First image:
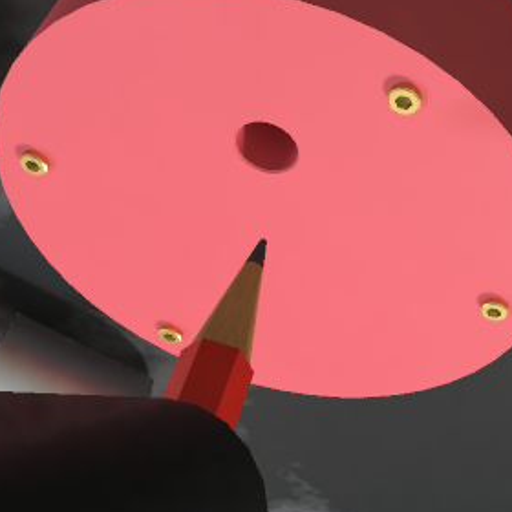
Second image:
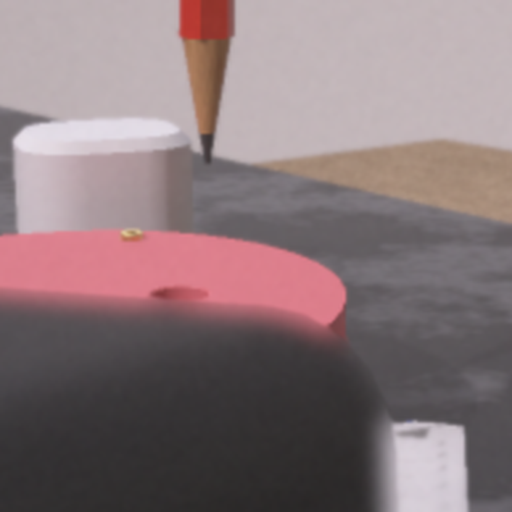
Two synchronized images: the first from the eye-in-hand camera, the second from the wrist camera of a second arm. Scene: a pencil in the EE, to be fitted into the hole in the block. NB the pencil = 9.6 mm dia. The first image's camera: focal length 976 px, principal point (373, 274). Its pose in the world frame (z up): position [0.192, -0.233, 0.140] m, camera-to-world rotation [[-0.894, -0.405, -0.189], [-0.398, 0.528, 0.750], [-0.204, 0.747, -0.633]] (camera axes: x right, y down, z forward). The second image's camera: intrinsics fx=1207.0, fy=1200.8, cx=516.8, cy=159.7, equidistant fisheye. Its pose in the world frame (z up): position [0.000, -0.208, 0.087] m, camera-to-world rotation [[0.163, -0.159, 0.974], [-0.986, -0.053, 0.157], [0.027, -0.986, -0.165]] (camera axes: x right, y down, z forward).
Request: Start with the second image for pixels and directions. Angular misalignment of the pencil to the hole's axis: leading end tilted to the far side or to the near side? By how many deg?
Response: 0°

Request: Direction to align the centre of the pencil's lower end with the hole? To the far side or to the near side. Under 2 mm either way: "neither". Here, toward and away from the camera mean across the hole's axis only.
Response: Far side

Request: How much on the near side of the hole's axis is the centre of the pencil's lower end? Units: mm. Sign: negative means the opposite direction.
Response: 7.1
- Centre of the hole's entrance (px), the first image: (266, 148)
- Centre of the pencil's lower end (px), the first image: (263, 240)
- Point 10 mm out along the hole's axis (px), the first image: (248, 191)
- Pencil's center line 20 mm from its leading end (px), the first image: (220, 354)
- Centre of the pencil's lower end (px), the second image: (207, 163)
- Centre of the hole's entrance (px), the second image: (179, 293)
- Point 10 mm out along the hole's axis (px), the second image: (177, 238)
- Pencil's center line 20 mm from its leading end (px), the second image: (206, 43)
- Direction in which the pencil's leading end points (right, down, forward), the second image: [-0.03, 0.99, 0.16]
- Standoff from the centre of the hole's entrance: 24.4 mm
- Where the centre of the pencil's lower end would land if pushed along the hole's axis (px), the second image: (211, 304)
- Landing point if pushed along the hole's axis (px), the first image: (306, 127)
